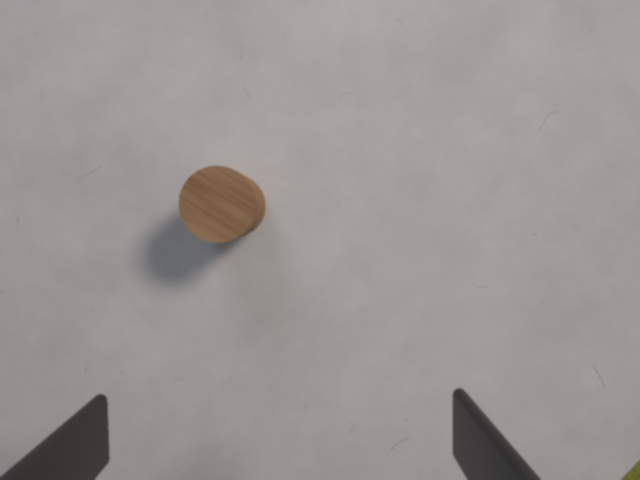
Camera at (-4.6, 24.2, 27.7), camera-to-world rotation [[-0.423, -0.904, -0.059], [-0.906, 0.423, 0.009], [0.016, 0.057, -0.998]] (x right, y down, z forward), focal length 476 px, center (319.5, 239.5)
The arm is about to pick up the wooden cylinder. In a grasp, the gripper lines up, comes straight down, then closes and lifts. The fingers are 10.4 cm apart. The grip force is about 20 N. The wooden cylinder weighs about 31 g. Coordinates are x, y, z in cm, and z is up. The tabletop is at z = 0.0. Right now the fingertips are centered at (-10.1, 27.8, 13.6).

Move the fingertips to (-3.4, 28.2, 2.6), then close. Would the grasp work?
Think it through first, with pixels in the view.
Open fingertips: (134, 224) and (332, 222)
Their height above the table: 2.6 cm
Way in: clear.
The fingers overlap it by 2.4 cm from their tips.
Width at the pads: 3.6 cm
Once gripped, the pads press on it about 5° from head-on.
Weight: about 31 g
Center of mass: (226, 205), 1.0 cm horizontally from the middle of where it's gripped
The pads can hold that.
Answer: Yes

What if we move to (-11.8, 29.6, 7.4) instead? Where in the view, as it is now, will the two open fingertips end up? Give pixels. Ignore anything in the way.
(151, 417) and (389, 413)

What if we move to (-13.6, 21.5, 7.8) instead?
(336, 377) and (577, 373)

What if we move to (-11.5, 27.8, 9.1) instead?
(173, 408) and (432, 403)

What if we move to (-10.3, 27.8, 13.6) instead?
(113, 435) and (454, 429)
